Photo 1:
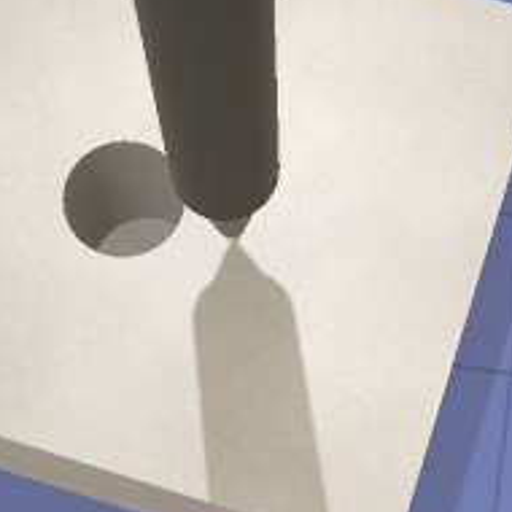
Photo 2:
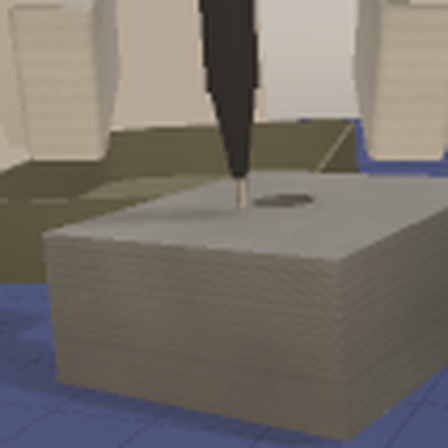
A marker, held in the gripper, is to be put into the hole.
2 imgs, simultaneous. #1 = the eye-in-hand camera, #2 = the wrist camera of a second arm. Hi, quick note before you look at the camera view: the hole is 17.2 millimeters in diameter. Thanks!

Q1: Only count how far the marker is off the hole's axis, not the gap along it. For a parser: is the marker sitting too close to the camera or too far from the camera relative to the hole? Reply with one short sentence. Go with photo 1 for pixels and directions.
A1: It is too close to the camera.

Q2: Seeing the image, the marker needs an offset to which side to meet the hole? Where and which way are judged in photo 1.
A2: The left
